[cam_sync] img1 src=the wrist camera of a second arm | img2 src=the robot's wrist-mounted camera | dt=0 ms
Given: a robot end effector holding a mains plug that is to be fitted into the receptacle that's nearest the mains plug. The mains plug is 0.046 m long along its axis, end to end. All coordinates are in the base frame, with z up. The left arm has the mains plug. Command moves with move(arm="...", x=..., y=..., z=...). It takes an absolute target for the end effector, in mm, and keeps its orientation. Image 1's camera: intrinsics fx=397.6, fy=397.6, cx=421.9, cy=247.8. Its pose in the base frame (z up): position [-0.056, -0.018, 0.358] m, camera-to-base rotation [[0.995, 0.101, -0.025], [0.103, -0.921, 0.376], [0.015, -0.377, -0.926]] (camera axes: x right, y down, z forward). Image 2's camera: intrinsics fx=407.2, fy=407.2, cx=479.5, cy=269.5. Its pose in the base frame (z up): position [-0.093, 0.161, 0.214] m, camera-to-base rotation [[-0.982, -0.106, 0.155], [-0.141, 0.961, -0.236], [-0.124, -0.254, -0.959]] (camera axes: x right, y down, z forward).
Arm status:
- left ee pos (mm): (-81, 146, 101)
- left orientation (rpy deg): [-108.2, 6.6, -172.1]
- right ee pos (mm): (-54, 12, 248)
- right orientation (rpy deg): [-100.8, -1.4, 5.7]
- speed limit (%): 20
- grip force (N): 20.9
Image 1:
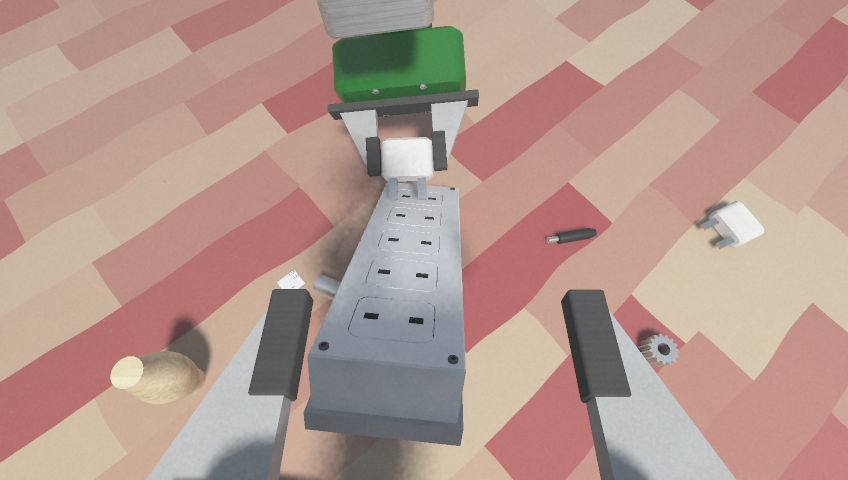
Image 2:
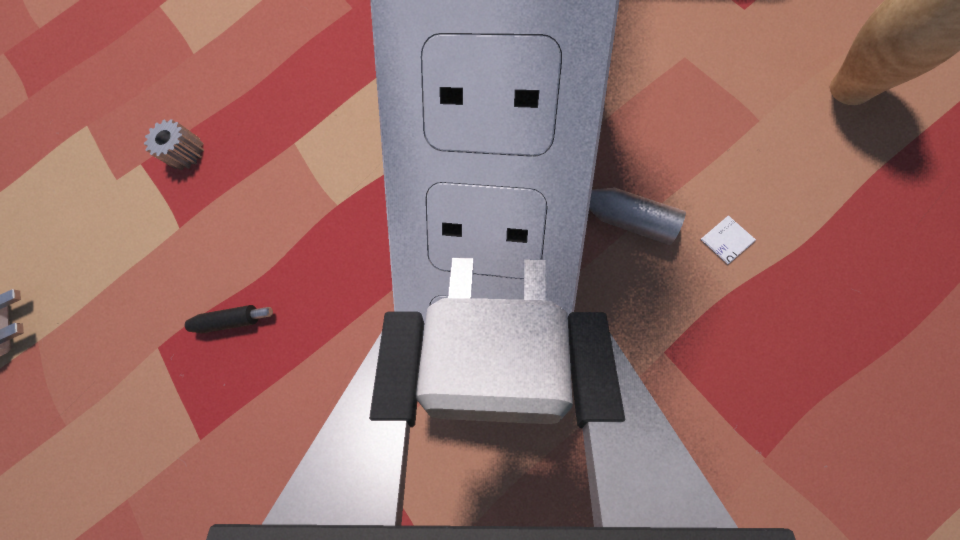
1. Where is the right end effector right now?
(-54, 12, 248)

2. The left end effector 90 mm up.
move(arm="left", x=-81, y=146, z=191)
